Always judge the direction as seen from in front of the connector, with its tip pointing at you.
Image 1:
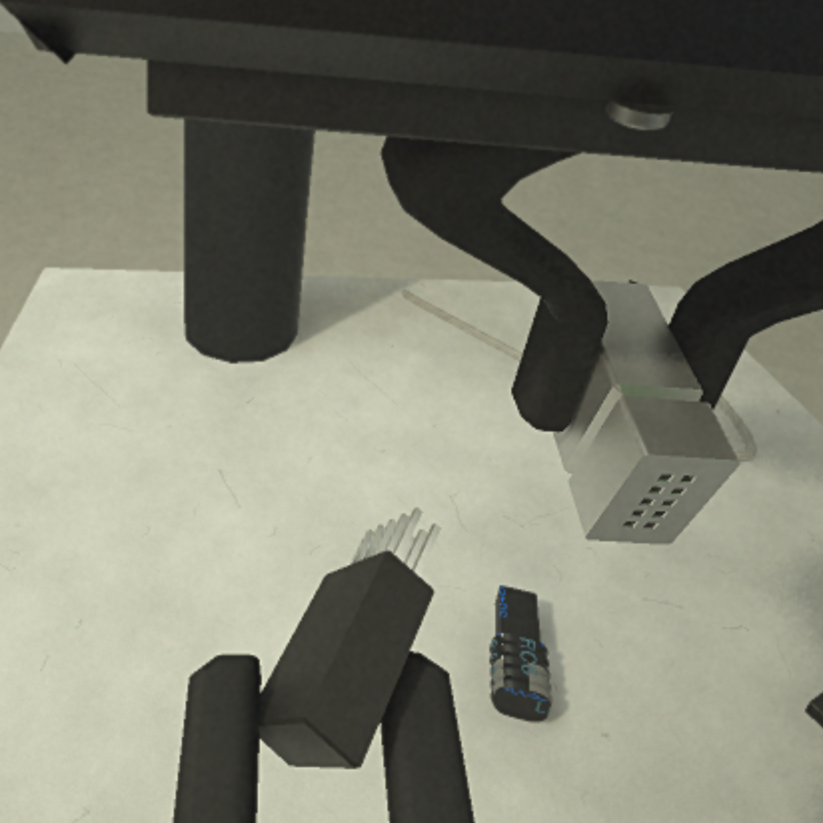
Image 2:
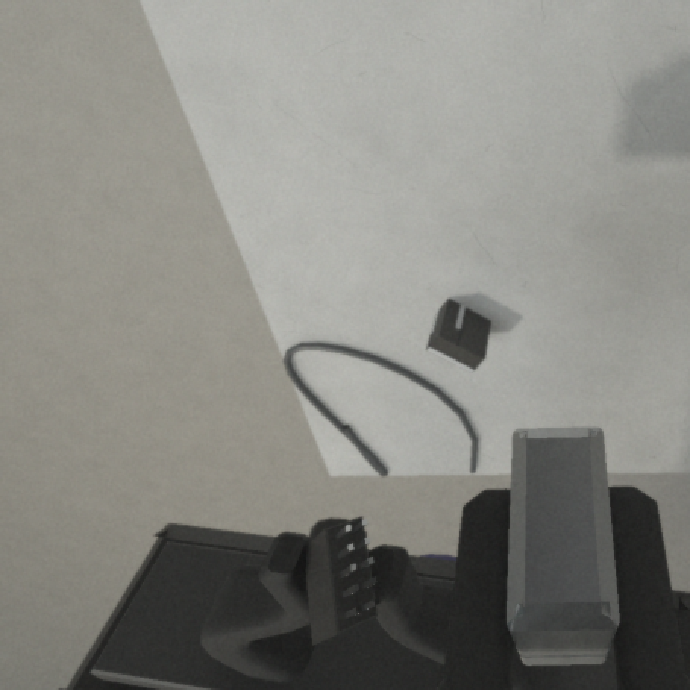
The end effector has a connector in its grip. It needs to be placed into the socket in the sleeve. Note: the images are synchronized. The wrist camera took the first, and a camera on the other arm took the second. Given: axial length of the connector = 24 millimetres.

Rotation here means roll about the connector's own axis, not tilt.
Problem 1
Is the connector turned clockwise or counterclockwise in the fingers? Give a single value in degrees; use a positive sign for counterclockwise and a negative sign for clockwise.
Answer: 30.8

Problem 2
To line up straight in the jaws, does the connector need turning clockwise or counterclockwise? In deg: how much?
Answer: 30.8 degrees clockwise
